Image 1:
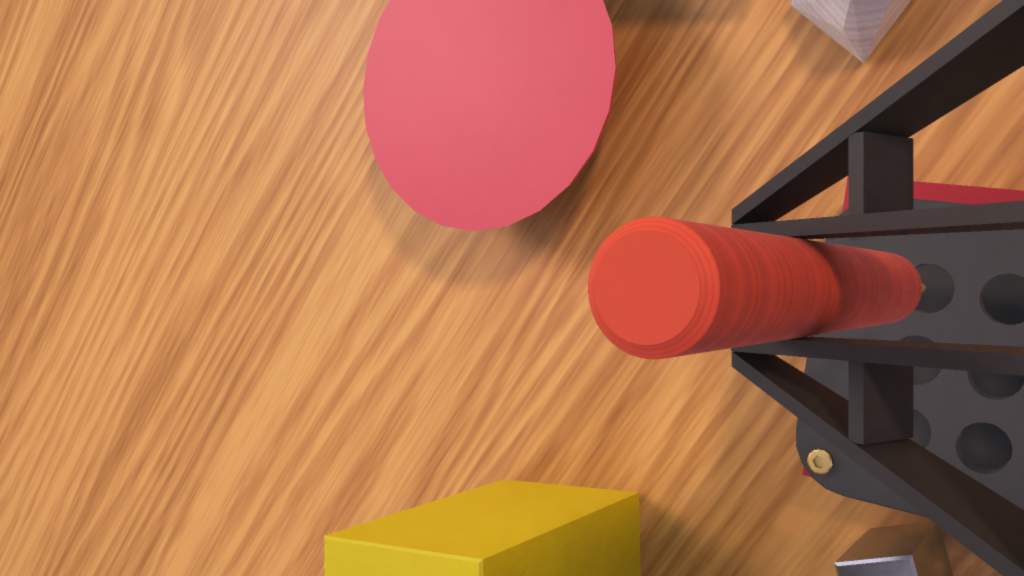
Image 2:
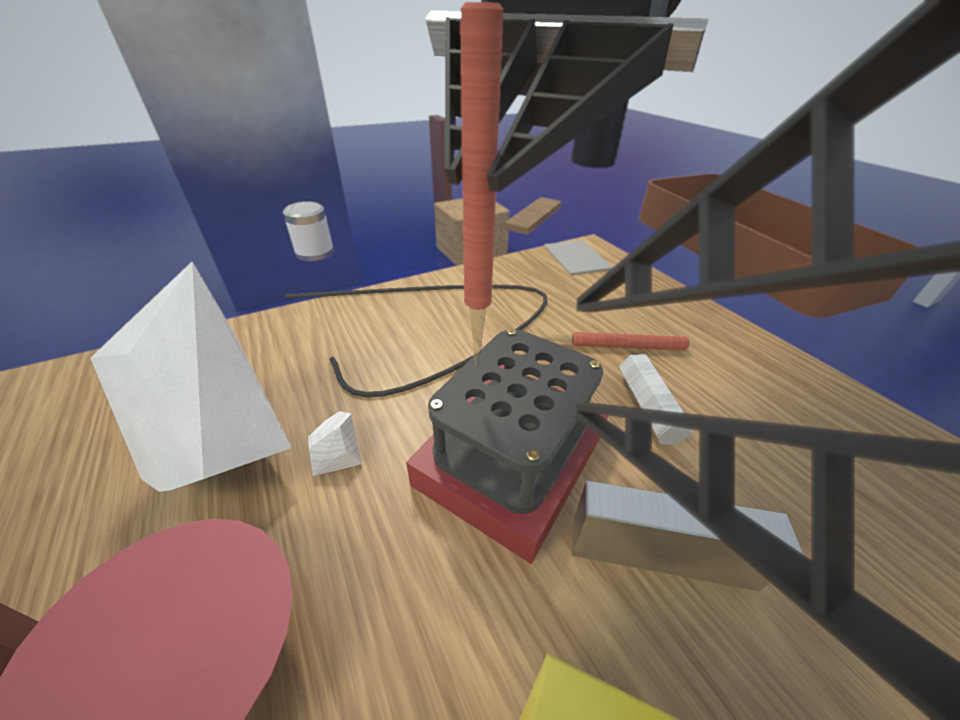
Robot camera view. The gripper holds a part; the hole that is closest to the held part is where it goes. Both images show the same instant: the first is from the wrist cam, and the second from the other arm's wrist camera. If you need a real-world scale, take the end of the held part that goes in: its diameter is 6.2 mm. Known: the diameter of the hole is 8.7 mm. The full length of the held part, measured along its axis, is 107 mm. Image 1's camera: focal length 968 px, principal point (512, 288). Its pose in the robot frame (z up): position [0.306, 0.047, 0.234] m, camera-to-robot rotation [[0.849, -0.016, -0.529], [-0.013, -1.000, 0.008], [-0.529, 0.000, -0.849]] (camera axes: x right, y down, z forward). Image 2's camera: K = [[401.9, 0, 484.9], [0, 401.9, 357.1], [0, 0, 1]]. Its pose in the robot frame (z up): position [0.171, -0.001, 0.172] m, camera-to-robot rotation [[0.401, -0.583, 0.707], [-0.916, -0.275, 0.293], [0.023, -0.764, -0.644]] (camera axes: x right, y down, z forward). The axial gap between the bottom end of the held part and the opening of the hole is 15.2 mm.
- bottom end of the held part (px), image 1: (921, 288)
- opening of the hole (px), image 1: (927, 288)
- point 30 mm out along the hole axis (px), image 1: (893, 288)
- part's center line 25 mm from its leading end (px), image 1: (890, 288)
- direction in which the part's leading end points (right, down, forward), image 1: [0.53, 0.00, 0.85]
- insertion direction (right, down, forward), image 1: [0.53, 0.00, 0.85]
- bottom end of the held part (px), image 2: (477, 366)
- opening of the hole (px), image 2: (475, 396)
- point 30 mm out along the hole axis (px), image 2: (475, 338)
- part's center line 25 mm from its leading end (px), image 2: (477, 313)
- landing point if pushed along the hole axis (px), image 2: (476, 393)
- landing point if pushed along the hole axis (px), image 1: (936, 288)
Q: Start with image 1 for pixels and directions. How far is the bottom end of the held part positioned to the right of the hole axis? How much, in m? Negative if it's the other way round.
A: 0.0015
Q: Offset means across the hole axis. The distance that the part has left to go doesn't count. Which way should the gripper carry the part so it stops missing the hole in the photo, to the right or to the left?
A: It should carry it to the left.
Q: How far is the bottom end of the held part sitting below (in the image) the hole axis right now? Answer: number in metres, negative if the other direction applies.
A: -0.0001
